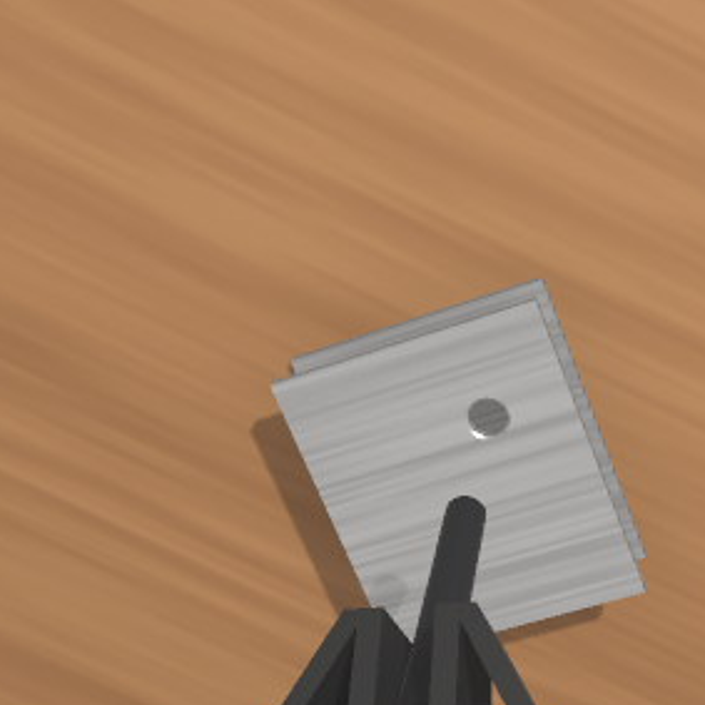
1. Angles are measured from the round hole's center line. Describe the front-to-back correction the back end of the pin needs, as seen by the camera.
Leaning toward the camera
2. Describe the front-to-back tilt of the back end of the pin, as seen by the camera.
Leaning away from the camera
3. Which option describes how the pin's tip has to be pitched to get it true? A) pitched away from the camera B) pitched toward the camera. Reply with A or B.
A
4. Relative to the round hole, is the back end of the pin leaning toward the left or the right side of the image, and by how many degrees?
Toward the right side, 3 degrees
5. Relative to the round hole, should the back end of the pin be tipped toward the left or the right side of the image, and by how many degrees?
Toward the left side, 3 degrees
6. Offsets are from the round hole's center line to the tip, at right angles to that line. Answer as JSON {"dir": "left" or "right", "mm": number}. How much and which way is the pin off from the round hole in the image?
{"dir": "right", "mm": 1.0}
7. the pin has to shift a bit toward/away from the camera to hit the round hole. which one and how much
toward, 1.9 mm
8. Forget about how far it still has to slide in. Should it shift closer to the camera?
Yes
